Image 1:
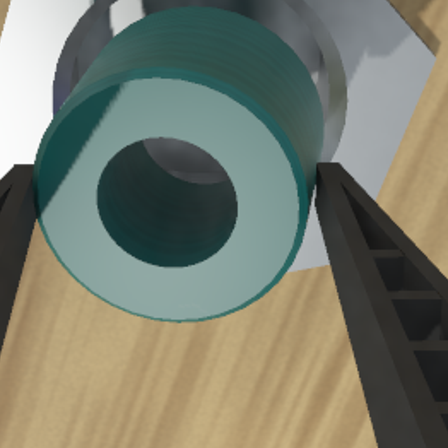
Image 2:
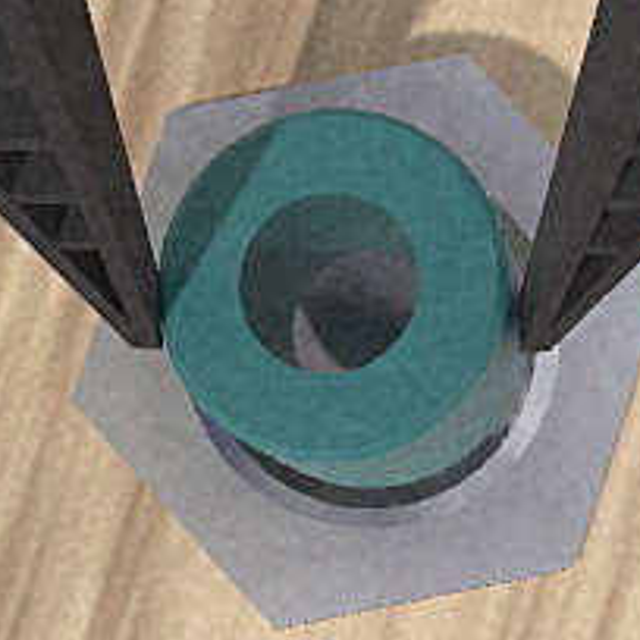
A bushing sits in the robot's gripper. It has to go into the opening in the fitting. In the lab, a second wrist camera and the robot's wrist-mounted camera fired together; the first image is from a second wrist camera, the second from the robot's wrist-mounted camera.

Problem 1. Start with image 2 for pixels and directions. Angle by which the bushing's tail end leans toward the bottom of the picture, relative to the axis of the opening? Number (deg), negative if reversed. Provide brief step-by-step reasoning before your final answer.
Leading end at x=371, y=330
20 mm back along its center line: x=332, y=287
If it were straight, that would be at x=374, y=292
The difference has a component of 4.9 px toward the top of the picture
At about 12.22 px/mm, that's 4.9 / 12.22 = 0.4 mm
Its tail end leans asin(0.4 / 20) = 1° that way, so its leading end points toward the bottom of the picture
Final answer: -1

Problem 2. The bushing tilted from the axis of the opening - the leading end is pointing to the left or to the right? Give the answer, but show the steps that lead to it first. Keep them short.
Leading end at x=371, y=330
20 mm back along its center line: x=332, y=287
If it were straight, that would be at x=374, y=292
The difference has a component of 42.0 px to the left
At about 12.26 px/mm, that's 42.0 / 12.26 = 3.4 mm
Its tail end leans asin(3.4 / 20) = 10° that way, so its leading end points to the right
Final answer: Right
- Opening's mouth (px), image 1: x=199, y=105
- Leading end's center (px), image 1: x=200, y=126
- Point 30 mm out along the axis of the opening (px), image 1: x=203, y=216
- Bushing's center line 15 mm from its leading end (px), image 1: x=178, y=177
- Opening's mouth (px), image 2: x=370, y=339
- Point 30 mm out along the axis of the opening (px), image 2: x=375, y=282
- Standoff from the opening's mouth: 6.2 mm
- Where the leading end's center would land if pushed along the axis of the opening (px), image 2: x=371, y=340
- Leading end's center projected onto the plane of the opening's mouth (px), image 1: x=200, y=106

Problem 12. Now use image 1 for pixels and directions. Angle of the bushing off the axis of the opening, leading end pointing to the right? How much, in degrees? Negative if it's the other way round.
10

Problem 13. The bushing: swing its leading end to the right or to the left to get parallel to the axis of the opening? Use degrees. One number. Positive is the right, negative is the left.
-10

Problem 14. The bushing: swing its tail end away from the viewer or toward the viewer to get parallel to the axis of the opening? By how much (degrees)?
1° away
